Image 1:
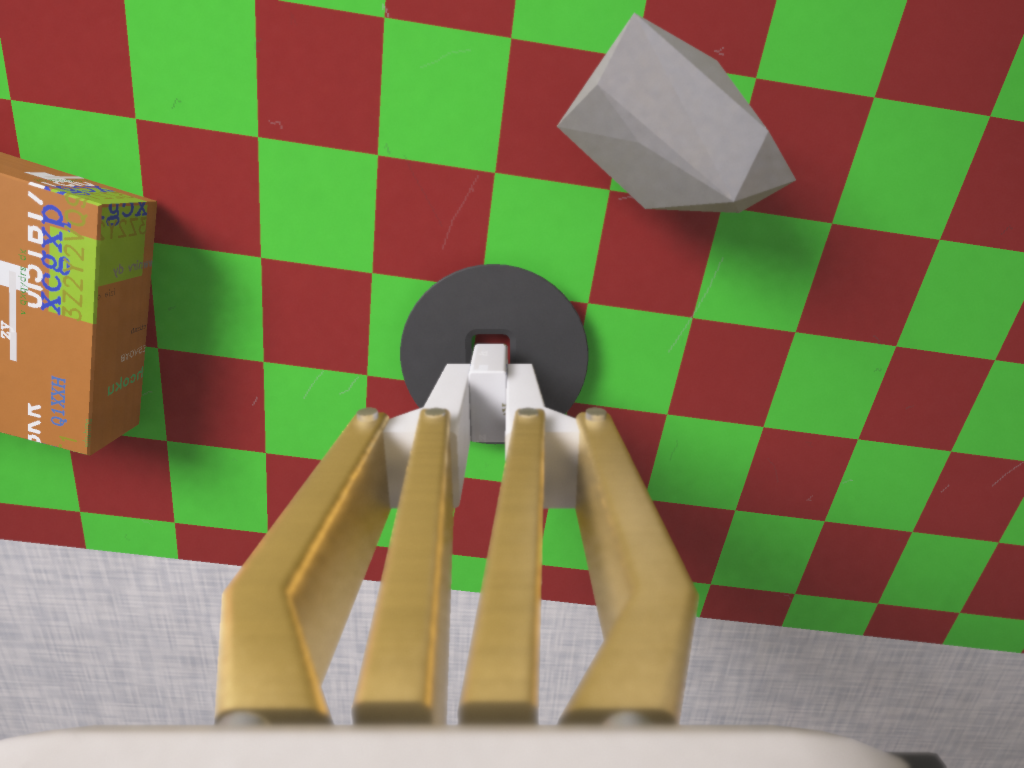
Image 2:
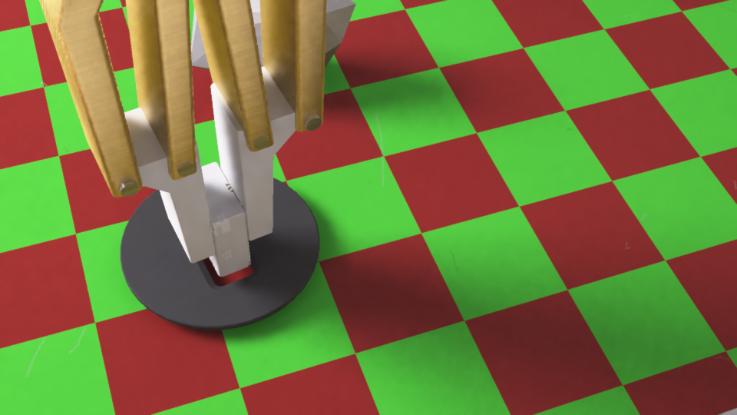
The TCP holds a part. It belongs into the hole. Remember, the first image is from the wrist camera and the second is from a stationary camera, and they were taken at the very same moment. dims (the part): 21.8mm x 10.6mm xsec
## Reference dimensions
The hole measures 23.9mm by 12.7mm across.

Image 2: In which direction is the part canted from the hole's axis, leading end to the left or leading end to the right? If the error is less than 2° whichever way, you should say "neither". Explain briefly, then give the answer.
Leading end at [222, 246]
20 mm back along its center line: [216, 205]
If it were straight, that would be at [216, 205]
The difference has a component of 0.1 px to the left
At about 3.45 px/mm, that's 0.1 / 3.45 = 0.0 mm
Its rear end leans asin(0.0 / 20) = 0° that way
Answer: neither

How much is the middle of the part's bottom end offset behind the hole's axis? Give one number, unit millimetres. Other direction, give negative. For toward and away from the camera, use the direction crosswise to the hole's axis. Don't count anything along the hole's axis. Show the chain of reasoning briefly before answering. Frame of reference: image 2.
Image 2: leading end at [222, 246], hole at [221, 250]
Image 1: leading end at [491, 375], hole at [491, 369]
Let g be the gap along the axis, d the offset away from image 2's camera, and s the offset to the right in image 2
s ≈ 0.6 mm
In image 2 it looks 1.4 mm out along the axis: 0.6 g + 0.8 d = 1.4
In image 1 it looks 2.0 mm out along the axis: 0.33 g - 0.93 d + 0.15 s = 2.0
Solving: g = 3.4 mm, d = -0.8 mm
Answer: -0.8

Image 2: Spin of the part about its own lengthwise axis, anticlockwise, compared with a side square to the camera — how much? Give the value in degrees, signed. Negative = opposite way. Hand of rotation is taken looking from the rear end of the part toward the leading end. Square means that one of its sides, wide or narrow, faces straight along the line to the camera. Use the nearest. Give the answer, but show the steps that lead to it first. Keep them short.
Across its leading end, its midline runs from [207, 251] to [236, 240]
Square to the camera, that would run from [206, 248] to [238, 243]
So it's rolled about 16° anticlockwise
Answer: 16

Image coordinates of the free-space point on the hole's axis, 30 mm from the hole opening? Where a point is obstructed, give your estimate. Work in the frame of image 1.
[487, 404]

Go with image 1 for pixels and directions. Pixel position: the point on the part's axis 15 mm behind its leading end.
[489, 392]

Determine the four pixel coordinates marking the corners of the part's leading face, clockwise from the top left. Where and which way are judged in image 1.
[475, 344], [506, 345], [506, 405], [477, 405]

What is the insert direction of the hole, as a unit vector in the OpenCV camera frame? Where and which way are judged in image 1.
[0.00, -0.35, 0.94]

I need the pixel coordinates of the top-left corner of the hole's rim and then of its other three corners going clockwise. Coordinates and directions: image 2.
[188, 230], [225, 216], [255, 271], [216, 286]

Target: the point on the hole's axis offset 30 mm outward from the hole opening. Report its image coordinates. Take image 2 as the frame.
[212, 189]

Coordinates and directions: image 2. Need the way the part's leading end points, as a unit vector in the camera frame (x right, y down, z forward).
[-0.03, 0.62, 0.78]

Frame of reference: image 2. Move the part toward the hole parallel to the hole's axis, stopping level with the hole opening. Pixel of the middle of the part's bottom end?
[223, 252]

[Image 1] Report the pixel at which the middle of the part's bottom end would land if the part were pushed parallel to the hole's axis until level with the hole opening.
[491, 372]
